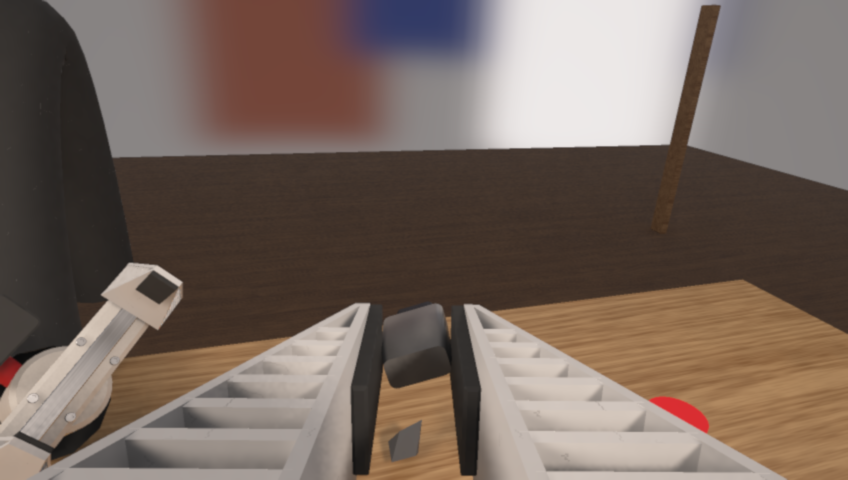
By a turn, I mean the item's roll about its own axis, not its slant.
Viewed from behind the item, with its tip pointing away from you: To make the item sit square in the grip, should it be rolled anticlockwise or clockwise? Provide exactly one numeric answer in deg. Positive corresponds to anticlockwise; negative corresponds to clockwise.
-17
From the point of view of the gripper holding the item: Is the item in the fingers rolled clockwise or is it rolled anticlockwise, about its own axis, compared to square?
anticlockwise
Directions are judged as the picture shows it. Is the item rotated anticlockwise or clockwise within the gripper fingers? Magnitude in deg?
17 degrees anticlockwise
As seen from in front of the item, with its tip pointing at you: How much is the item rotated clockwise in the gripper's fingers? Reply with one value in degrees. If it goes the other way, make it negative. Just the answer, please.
17
